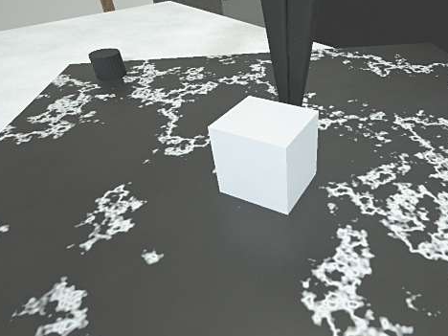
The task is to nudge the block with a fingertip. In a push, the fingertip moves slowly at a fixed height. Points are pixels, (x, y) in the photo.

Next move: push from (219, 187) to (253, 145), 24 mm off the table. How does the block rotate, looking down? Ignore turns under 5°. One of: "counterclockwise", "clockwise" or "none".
clockwise
